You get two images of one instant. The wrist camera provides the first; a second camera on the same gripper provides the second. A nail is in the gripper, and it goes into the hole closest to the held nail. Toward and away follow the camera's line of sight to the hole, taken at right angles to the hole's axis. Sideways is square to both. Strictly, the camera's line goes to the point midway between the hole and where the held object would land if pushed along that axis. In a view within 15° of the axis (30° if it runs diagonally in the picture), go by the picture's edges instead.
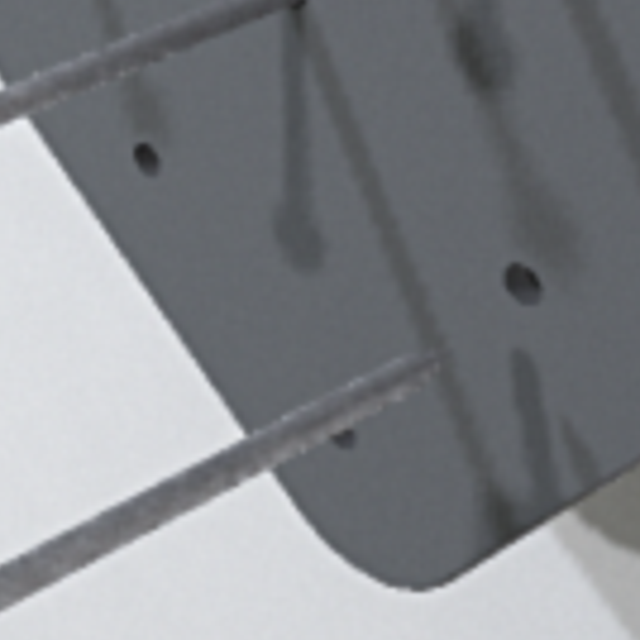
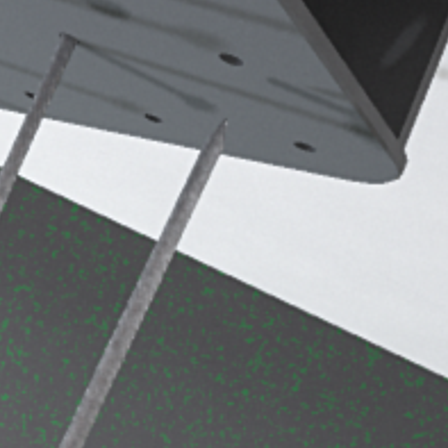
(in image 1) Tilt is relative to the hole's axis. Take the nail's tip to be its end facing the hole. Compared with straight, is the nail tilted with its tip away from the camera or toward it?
It's tilted with its tip away from the camera.
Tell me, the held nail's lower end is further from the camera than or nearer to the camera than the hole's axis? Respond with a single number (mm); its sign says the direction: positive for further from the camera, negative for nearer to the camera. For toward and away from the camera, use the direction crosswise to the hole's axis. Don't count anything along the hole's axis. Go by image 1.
1.8
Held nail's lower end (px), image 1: (448, 352)
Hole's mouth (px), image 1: (522, 284)
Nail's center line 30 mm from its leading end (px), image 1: (108, 531)
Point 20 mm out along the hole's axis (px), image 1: (297, 401)
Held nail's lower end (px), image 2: (226, 119)
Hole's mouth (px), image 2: (231, 59)
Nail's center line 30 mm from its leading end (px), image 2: (117, 348)
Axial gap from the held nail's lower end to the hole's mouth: 6.6 mm
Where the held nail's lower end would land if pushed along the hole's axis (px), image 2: (247, 69)
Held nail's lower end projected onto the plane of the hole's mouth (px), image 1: (519, 315)
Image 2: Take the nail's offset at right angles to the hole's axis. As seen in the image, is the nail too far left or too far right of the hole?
Too far right
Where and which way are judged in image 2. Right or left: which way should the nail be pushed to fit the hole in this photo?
It should be pushed to the left.
